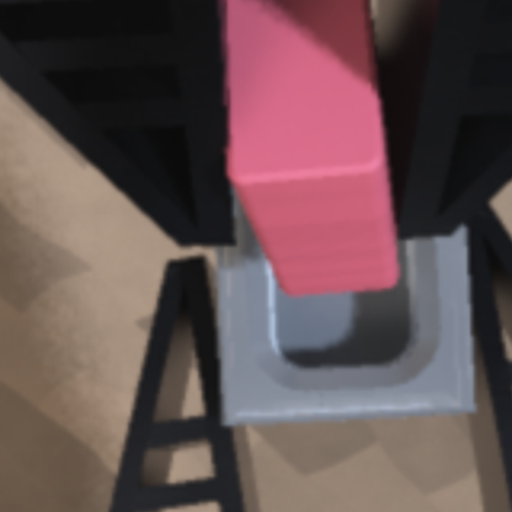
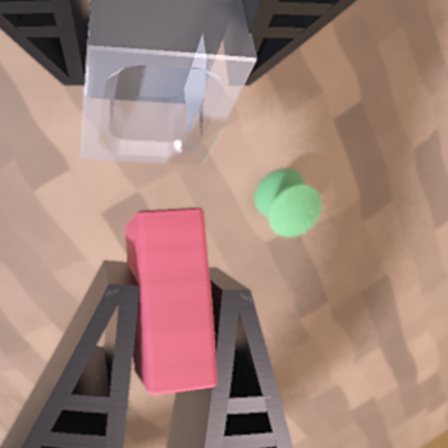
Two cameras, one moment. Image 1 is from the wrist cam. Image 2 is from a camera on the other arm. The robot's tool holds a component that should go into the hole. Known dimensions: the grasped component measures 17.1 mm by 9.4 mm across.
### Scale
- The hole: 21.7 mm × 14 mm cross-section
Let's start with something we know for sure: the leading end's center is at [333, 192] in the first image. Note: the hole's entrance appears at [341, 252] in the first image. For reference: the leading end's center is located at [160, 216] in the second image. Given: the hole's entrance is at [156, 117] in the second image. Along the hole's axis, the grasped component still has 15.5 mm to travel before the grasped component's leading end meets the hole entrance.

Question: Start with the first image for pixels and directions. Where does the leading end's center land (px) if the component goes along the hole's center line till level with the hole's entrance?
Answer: [332, 213]

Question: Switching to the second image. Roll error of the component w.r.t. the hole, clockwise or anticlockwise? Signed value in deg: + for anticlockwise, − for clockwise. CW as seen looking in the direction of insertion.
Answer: 1

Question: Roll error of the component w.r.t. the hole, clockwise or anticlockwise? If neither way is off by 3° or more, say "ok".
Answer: ok

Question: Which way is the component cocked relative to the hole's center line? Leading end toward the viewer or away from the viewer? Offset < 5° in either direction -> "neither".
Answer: Toward

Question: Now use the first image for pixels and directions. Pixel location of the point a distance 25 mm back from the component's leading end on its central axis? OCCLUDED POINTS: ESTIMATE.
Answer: [297, 49]

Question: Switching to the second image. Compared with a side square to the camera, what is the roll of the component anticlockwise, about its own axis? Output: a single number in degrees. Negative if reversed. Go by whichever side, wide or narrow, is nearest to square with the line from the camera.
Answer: -10

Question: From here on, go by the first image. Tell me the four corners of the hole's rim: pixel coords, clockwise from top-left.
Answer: [260, 141], [408, 134], [421, 364], [271, 372]

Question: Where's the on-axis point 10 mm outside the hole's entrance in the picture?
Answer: [342, 243]

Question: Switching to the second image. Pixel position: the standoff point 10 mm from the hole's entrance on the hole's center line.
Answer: [159, 173]

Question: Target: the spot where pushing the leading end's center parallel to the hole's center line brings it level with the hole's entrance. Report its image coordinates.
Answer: [156, 129]

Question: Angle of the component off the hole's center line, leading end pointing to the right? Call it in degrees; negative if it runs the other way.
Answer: -2

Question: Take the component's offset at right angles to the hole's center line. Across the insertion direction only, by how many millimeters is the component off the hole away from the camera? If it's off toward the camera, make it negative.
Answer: +3.8 mm

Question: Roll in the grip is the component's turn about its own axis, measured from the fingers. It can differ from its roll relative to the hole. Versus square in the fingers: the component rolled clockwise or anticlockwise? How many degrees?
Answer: 0°

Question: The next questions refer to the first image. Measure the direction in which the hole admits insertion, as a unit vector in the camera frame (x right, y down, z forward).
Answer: [0.07, 0.07, 0.99]
